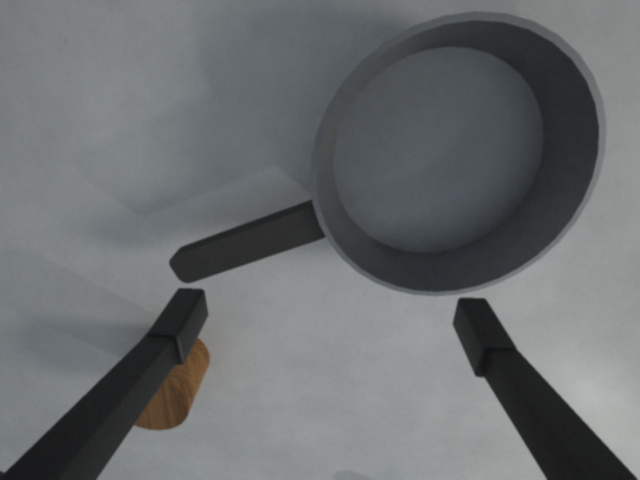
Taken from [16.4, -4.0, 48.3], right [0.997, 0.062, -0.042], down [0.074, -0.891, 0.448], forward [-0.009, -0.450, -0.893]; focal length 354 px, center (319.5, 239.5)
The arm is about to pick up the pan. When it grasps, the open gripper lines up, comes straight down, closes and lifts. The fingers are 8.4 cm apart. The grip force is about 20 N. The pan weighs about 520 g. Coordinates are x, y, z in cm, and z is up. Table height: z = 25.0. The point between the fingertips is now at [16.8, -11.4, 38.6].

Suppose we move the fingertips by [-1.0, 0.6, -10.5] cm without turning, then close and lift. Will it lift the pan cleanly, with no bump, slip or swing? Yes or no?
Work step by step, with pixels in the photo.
Open fingertips: [247, 187] and [387, 190]
Their height above the table: 3.0 cm
Way in: clear.
The fingers overlap it by 1.0 cm from their tips.
Width at the pads: 0.7 cm
Once gripped, the pads press on it about 15° from head-on.
Weight: about 520 g
Center of mass: [427, 170], 6.9 cm horizontally from the middle of where it's gripped
That's more twist than the pads can resist.
Answer: No

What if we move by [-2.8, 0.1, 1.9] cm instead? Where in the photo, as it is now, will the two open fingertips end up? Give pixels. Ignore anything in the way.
[89, 333] and [376, 344]

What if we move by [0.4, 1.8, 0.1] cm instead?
[212, 261] and [480, 269]

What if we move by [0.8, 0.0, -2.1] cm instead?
[245, 271] and [459, 278]

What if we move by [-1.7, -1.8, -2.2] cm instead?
[186, 303] and [386, 310]

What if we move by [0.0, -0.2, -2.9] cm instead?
[230, 265] and [432, 271]

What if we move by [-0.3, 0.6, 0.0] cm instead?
[195, 287] and [448, 295]

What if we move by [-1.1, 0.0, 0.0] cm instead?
[174, 300] and [421, 308]

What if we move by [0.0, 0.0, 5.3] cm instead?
[123, 456] and [532, 477]
